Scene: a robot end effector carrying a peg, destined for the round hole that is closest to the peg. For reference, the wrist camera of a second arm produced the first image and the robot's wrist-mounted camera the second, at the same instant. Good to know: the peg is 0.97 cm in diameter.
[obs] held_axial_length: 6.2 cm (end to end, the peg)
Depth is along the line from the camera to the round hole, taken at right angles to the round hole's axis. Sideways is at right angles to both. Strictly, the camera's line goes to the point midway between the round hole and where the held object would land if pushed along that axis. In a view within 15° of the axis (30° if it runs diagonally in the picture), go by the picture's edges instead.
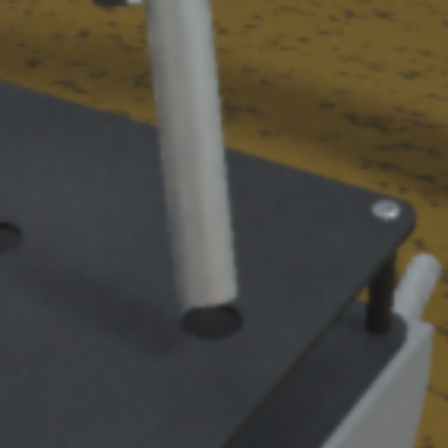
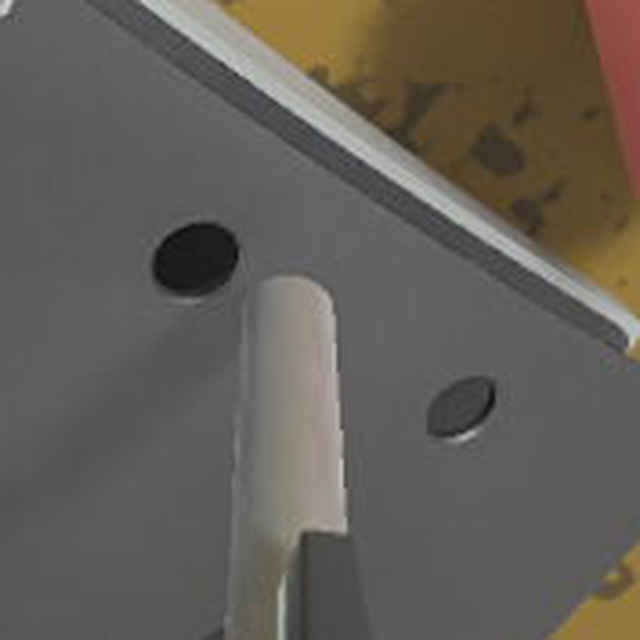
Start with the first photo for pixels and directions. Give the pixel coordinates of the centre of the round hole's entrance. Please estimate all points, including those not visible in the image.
(211, 318)
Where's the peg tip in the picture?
(206, 295)
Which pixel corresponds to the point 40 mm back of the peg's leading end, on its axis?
(182, 55)
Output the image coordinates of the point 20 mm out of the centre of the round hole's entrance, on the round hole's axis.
(206, 227)
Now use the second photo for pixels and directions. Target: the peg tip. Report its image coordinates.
(287, 312)
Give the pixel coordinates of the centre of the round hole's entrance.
(197, 263)
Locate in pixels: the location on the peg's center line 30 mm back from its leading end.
(288, 486)
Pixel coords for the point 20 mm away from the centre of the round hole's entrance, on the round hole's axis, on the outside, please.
(260, 357)
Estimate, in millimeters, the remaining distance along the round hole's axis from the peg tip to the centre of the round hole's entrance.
10.9 mm
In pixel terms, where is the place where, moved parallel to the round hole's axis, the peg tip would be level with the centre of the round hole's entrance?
(252, 264)
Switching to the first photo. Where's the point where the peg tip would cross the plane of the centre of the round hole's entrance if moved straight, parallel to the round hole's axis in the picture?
(209, 344)
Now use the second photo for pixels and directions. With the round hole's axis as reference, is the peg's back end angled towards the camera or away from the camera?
Towards
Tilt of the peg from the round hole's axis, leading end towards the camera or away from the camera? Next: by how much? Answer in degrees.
Away, 11°
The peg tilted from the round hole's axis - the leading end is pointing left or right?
Right
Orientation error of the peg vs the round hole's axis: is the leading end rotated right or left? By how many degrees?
Right, 19°
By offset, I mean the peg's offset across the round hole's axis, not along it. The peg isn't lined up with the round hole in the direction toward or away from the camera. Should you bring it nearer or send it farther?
Nearer
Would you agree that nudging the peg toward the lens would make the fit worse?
No
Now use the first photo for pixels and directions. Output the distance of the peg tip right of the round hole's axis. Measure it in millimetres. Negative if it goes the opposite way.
-0.6
